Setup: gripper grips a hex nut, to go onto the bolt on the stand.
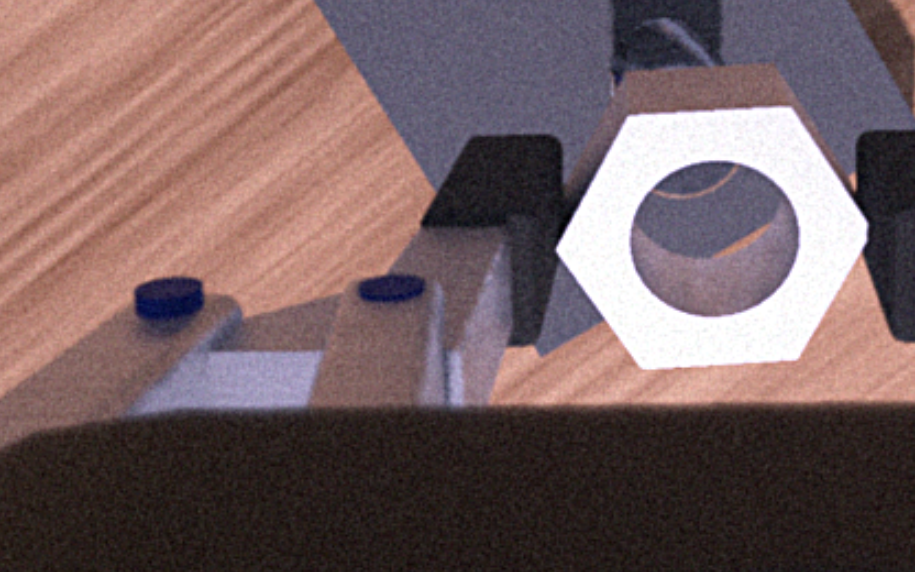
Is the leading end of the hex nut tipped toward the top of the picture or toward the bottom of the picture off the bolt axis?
Up

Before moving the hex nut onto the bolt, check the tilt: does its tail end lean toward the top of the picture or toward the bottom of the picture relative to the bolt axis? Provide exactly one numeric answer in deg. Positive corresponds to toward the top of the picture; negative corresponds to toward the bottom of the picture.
-9.2

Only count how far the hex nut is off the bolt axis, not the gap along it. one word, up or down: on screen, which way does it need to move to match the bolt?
up

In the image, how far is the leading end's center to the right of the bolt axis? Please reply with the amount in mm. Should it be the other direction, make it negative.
1.5

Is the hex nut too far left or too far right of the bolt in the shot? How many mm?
Right, 1.5 mm

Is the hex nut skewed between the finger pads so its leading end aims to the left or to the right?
Left

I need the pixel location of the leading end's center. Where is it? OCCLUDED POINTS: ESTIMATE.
(704, 185)

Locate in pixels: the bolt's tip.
(681, 132)

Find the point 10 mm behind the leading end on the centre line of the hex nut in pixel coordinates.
(712, 225)

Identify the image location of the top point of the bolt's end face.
(681, 69)

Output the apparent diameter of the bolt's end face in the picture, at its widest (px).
128 px

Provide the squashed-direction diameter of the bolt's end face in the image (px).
125 px

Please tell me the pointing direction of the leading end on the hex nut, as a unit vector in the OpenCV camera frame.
[-0.05, -0.29, 0.96]

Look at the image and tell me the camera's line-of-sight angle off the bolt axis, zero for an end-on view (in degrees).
11.5°

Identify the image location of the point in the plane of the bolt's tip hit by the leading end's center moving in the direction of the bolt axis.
(694, 150)

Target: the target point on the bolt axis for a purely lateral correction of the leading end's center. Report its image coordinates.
(690, 165)

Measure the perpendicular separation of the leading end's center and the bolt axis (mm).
2.5 mm
